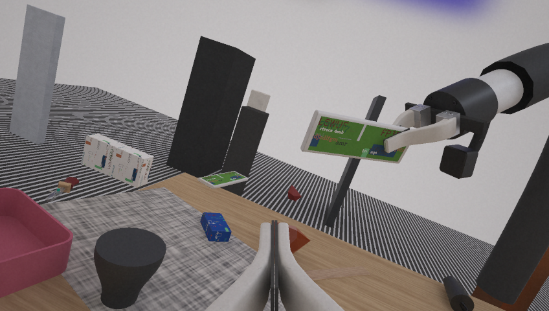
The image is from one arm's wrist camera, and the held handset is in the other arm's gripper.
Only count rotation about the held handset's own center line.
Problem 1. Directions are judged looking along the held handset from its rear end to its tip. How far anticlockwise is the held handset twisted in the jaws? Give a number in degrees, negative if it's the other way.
12

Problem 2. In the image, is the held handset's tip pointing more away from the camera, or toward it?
toward
